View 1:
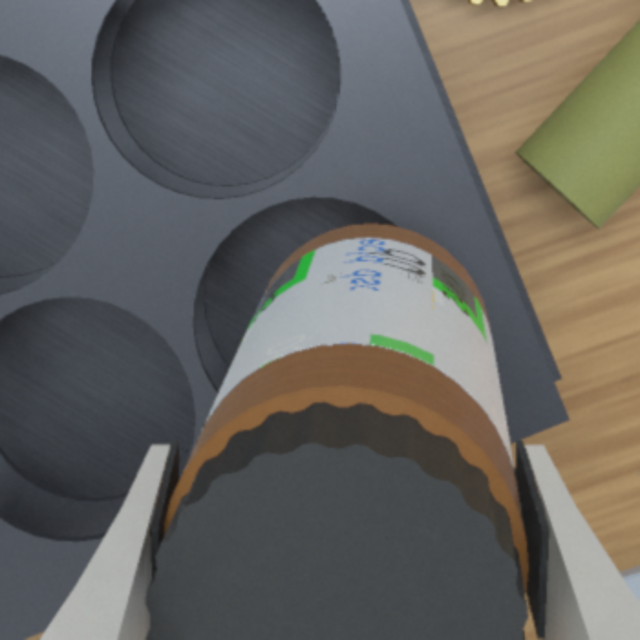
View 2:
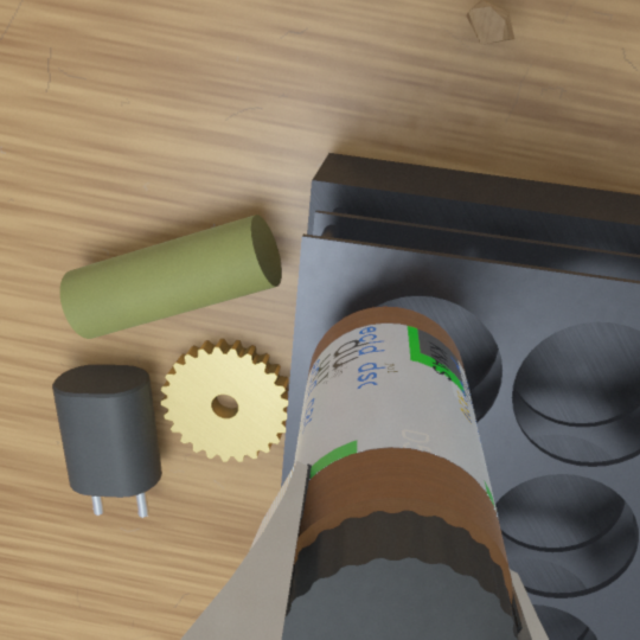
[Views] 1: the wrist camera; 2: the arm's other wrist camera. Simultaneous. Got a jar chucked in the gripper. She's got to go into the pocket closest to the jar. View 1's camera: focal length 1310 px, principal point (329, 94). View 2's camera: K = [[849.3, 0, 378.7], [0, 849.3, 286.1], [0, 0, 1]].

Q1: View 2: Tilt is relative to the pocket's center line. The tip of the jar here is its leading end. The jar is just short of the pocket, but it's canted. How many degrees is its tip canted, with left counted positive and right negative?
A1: +6°
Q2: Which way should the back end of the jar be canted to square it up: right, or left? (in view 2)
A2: It should be canted left.
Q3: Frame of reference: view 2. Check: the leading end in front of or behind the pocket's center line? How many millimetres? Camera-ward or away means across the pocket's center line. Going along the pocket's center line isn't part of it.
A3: 3.9 mm in front
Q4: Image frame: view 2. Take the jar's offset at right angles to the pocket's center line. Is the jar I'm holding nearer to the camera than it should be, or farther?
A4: It's nearer than it should be.
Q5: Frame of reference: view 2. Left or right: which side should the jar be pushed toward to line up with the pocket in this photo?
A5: right
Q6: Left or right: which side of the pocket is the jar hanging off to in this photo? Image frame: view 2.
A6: left
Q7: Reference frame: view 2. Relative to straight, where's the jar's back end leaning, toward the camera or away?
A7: It's leaning toward the camera.
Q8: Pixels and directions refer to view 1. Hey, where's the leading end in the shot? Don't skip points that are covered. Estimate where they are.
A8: (372, 335)
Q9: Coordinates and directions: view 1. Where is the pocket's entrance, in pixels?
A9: (317, 320)
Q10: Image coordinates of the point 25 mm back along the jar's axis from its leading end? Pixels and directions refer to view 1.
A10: (366, 382)
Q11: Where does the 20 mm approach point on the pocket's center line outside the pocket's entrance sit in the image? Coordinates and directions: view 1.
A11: (316, 345)
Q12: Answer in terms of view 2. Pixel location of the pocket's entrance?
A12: (420, 371)
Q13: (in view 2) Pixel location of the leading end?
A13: (386, 374)
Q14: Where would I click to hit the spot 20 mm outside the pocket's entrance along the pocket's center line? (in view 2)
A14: (416, 407)
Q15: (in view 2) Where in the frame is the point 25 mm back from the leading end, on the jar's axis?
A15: (387, 421)
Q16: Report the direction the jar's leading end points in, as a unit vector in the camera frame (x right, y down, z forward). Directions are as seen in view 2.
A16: [-0.01, -0.35, 0.94]
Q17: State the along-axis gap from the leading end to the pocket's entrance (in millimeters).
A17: 12.0
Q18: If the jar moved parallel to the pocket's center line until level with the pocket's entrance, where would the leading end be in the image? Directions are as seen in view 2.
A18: (389, 354)
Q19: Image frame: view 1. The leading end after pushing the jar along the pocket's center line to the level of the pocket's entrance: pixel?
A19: (370, 321)
